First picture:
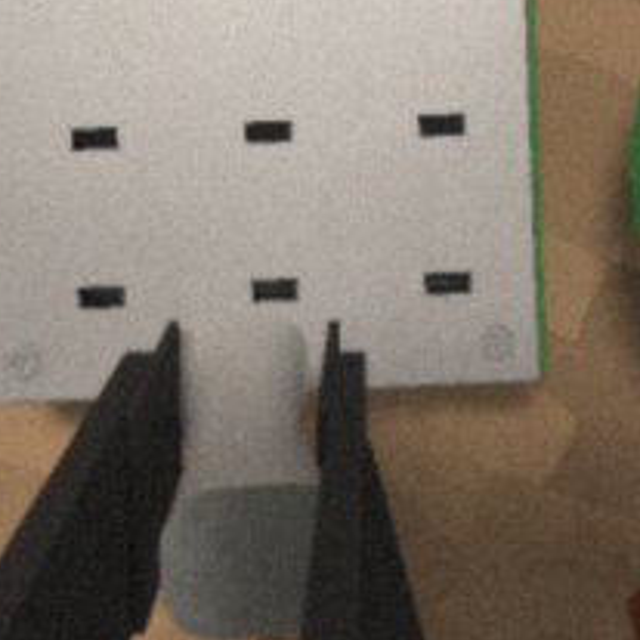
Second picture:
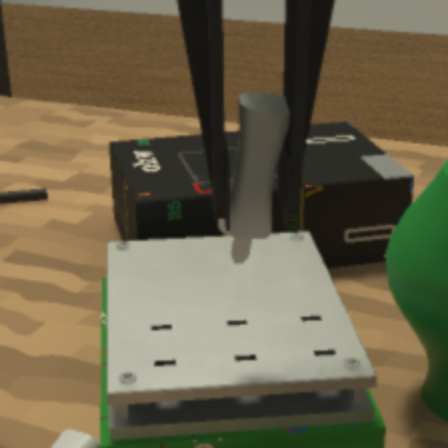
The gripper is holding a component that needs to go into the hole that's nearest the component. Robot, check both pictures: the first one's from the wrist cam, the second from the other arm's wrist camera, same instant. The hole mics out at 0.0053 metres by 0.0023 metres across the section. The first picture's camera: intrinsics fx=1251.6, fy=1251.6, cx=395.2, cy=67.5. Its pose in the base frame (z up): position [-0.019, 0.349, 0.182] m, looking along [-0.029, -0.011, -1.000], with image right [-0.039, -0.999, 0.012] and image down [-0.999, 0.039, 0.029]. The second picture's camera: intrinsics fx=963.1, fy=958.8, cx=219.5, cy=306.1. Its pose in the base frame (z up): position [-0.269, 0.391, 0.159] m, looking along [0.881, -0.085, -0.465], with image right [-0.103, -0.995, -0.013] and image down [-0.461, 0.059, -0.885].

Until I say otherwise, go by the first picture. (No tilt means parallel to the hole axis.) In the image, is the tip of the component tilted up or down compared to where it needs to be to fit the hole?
up
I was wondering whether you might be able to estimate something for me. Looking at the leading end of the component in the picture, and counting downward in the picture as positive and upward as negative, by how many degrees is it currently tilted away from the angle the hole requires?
-7°
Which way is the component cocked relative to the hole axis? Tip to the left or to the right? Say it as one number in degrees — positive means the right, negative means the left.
-8
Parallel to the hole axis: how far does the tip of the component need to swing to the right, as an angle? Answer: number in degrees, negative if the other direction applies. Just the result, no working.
8
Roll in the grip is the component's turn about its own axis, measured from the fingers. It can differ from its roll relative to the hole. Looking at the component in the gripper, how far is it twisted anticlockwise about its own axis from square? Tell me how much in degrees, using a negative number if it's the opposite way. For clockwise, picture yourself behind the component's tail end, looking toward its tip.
0
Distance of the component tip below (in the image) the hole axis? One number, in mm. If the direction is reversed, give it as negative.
-2
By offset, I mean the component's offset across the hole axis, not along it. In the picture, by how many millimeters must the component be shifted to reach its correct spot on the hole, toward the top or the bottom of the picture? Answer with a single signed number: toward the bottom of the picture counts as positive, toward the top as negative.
+2 mm
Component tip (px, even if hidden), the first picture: (235, 330)
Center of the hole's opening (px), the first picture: (274, 290)
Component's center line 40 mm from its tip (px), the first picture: (254, 533)
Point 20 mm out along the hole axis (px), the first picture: (259, 328)
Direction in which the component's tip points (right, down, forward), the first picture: [-0.16, -0.15, 0.98]
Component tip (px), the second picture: (238, 263)
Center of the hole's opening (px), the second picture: (245, 357)
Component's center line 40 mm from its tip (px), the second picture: (264, 118)
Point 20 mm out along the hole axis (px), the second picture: (245, 291)
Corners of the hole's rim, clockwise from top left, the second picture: (235, 356), (254, 355), (256, 359), (236, 360)
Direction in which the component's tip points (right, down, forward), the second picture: [-0.14, 0.82, 0.56]
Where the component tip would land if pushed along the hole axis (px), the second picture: (238, 355)
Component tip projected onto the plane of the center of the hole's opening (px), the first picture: (260, 278)
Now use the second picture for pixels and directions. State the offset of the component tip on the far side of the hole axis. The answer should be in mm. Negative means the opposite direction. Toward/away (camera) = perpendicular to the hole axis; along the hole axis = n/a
1
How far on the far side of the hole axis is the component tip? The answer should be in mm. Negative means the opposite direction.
1
